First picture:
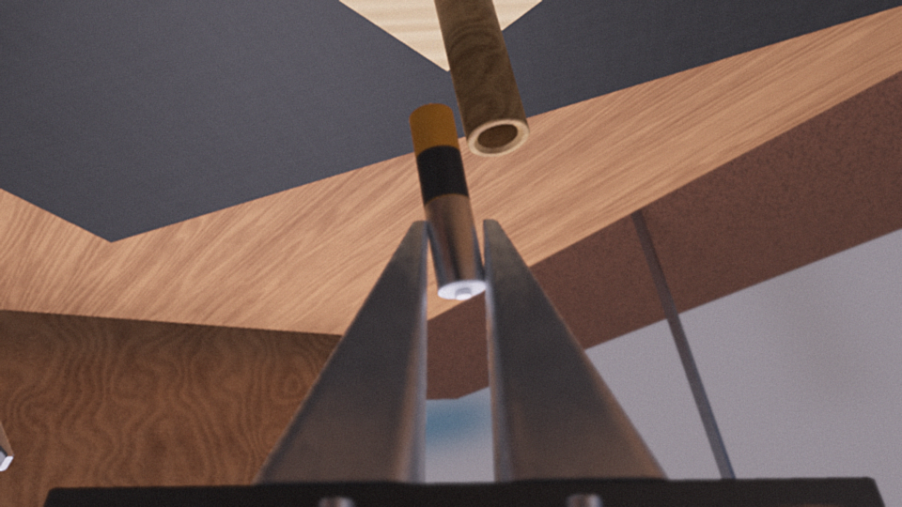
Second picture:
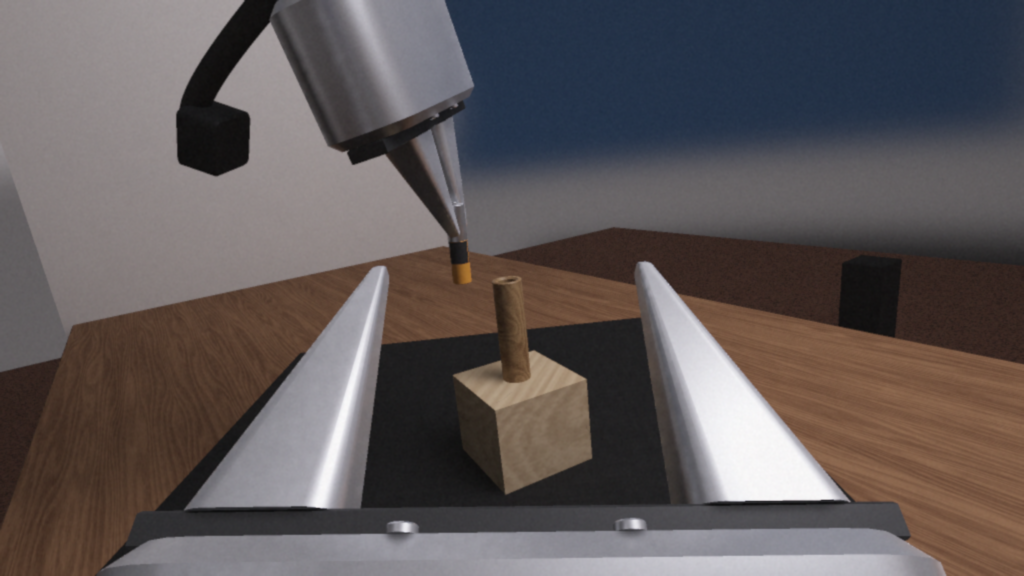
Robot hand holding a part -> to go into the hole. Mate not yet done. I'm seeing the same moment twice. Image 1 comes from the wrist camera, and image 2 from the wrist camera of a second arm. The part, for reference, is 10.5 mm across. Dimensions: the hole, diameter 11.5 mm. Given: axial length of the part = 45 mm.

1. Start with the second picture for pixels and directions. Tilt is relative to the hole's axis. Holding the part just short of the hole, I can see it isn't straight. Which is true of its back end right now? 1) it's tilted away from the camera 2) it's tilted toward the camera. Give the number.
2
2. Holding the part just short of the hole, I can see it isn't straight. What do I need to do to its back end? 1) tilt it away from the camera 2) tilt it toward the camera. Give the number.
1
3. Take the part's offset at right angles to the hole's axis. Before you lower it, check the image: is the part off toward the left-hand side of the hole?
Yes
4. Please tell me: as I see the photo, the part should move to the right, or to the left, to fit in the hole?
To the right
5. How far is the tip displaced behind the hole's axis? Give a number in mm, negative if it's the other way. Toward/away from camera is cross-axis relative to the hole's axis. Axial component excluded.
-12
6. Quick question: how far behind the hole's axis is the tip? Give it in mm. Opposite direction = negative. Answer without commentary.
-12
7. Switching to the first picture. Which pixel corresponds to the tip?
[430, 115]
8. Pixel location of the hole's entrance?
[498, 139]
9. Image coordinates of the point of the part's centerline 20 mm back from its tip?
[444, 190]
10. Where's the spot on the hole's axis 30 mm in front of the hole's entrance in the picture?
[524, 237]
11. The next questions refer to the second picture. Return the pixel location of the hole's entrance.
[506, 279]
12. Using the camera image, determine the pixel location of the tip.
[462, 282]
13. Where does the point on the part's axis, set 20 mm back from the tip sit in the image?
[458, 247]
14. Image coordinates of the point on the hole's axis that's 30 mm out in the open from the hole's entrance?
[501, 229]
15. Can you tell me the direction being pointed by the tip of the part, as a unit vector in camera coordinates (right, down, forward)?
[0.08, 0.95, 0.29]
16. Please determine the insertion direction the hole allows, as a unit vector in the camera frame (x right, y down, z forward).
[0.10, 0.96, 0.27]
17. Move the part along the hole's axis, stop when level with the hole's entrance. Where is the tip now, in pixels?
[463, 289]
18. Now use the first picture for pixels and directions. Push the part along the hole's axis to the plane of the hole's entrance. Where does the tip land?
[427, 100]
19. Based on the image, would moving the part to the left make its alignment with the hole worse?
Yes
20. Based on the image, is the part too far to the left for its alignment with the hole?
Yes
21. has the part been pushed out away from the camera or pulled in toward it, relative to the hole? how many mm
pulled in toward the camera, 24 mm
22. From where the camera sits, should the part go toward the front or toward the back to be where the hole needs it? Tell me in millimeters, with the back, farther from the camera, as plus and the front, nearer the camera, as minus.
+24 mm
